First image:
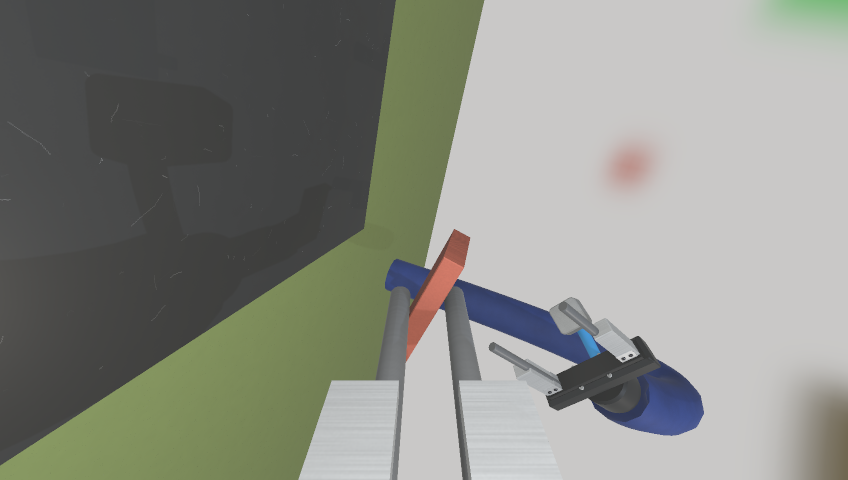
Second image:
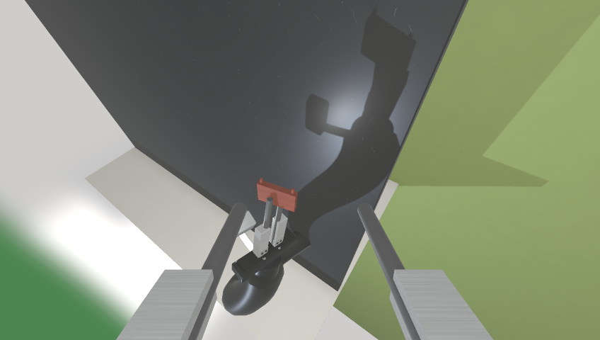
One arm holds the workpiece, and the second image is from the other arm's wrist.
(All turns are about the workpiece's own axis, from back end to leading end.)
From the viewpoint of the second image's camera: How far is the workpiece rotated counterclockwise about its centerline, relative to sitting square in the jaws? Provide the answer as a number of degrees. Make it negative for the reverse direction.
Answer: 26.5
